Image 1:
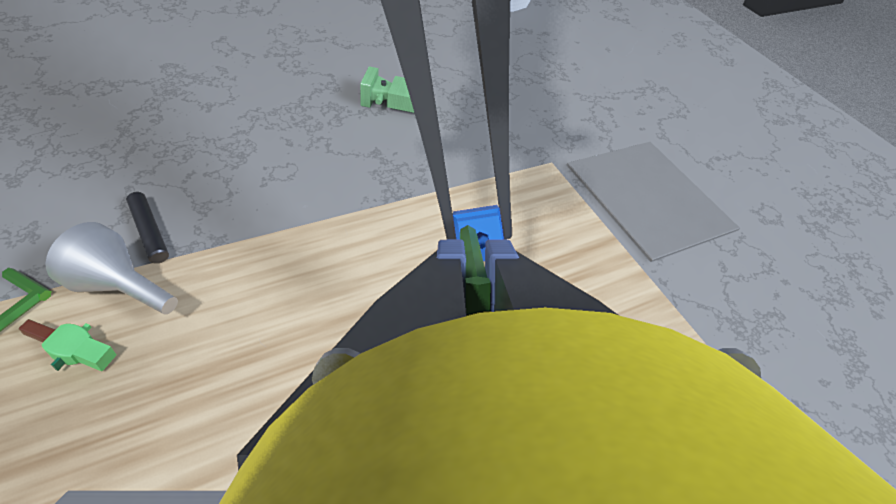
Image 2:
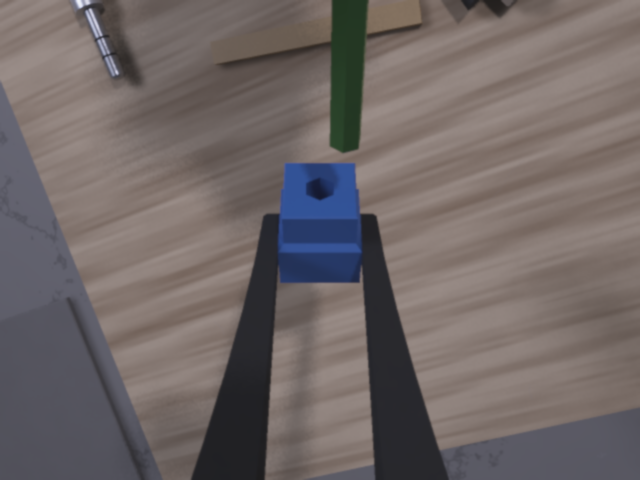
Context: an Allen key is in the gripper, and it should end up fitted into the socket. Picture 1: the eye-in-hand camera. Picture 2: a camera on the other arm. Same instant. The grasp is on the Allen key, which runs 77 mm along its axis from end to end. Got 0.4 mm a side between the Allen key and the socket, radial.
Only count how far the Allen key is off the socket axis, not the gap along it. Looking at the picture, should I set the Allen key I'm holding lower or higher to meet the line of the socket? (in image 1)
lower
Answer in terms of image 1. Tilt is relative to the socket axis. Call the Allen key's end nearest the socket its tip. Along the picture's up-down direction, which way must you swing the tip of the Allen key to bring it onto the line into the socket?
Downward
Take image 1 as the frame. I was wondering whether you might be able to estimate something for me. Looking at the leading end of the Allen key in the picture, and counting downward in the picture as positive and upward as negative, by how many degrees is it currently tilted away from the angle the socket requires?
-2°
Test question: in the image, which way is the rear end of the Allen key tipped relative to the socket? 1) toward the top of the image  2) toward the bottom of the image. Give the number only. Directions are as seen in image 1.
2
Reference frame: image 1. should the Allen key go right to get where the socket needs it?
yes
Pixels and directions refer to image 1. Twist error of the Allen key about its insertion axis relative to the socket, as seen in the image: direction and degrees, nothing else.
clockwise 9°
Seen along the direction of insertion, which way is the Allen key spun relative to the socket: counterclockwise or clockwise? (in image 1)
It's spun clockwise.
